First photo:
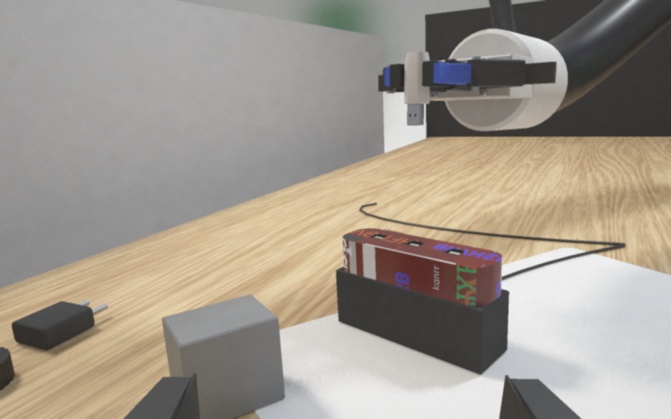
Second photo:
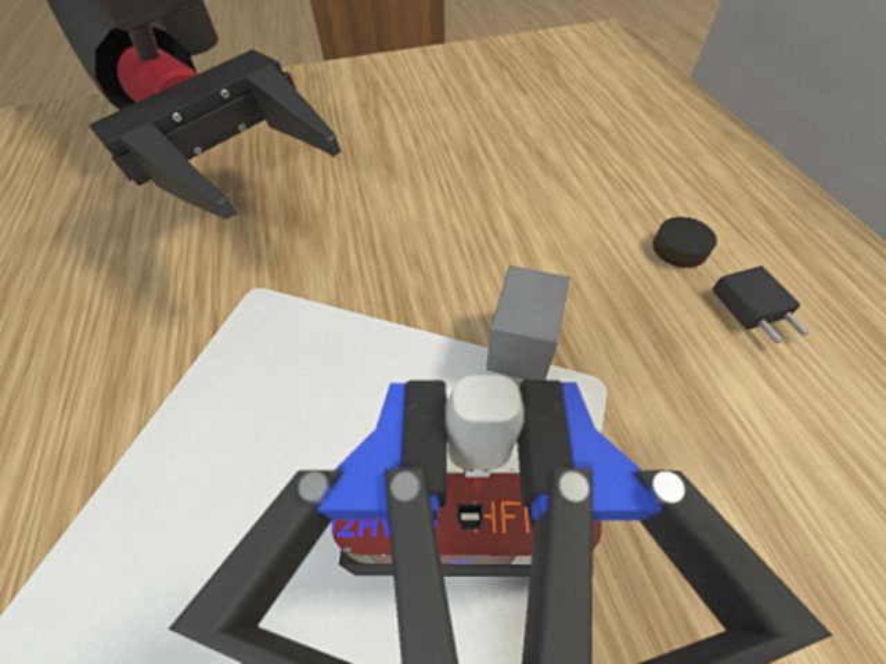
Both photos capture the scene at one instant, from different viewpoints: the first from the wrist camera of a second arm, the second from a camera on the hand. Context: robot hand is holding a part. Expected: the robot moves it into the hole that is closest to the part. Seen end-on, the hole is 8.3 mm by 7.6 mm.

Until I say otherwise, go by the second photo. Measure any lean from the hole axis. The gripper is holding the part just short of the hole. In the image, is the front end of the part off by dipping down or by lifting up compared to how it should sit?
up
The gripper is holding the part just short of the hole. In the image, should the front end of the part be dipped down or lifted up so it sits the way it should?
down
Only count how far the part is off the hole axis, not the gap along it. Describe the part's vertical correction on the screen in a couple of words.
Move it up
